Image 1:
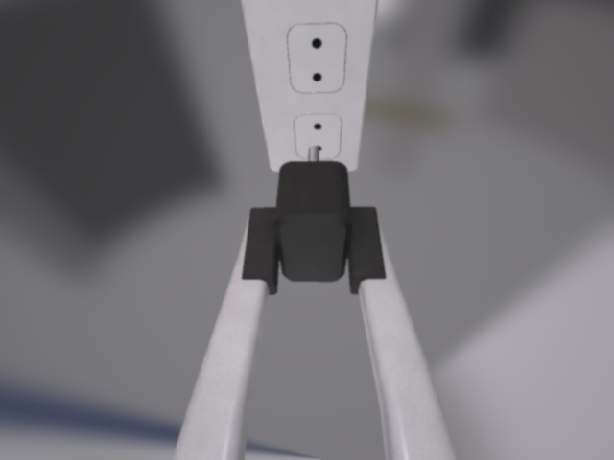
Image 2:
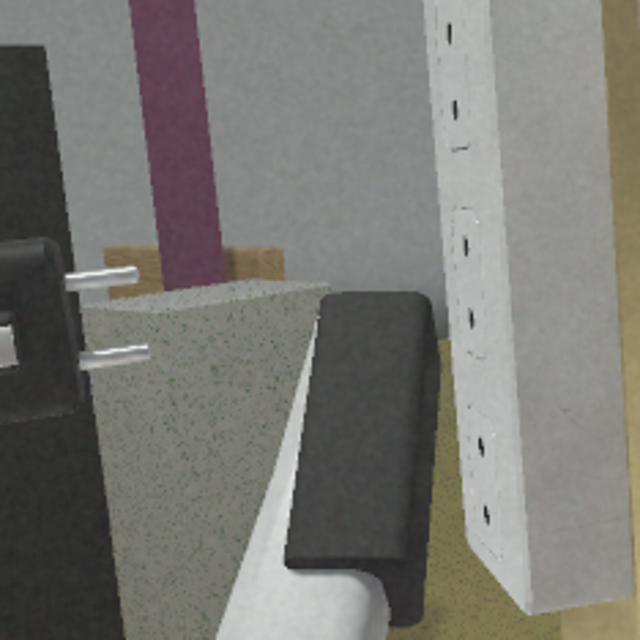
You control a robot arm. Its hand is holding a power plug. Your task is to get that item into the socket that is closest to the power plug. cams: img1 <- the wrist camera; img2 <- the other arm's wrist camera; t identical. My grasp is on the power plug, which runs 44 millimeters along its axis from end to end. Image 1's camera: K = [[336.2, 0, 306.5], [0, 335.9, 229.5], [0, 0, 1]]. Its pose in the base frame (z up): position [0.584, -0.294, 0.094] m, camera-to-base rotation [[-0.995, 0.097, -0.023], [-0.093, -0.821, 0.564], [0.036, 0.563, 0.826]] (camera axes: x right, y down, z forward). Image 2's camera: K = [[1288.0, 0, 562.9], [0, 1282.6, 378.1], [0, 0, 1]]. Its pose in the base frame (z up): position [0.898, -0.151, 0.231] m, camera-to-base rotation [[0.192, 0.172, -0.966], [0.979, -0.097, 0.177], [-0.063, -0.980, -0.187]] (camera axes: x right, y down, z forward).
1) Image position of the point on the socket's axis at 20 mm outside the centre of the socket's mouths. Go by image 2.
[392, 290]
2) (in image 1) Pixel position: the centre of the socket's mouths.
[317, 61]
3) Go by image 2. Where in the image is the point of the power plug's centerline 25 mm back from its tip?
[34, 327]
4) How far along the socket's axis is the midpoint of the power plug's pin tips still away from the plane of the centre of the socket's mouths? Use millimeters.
80.6 mm
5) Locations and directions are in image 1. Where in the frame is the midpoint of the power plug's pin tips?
[313, 167]
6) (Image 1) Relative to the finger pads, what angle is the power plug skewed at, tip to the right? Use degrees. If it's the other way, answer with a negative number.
1
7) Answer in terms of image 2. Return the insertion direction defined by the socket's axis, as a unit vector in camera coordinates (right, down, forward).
[0.95, -0.12, 0.28]
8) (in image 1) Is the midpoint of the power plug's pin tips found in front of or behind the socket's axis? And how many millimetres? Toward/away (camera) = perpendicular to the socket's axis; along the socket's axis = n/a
Behind, 0.4 mm
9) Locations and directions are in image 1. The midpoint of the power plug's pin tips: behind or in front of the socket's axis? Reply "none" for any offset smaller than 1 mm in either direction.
none
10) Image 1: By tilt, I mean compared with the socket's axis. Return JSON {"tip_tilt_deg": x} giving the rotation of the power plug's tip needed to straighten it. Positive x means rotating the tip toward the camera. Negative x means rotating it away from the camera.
{"tip_tilt_deg": 2}
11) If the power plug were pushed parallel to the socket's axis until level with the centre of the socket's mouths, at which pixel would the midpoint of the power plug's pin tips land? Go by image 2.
[469, 281]
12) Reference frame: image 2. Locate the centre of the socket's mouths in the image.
[468, 282]
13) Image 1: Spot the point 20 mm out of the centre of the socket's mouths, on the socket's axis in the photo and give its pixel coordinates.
[317, 82]
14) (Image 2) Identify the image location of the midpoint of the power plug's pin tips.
[144, 312]
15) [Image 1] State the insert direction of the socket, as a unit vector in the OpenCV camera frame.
[0.02, -0.83, 0.56]
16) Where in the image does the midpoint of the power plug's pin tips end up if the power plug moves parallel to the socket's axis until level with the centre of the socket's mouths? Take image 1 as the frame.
[315, 61]
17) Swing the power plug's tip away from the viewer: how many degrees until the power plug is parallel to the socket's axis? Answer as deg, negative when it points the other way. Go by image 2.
0
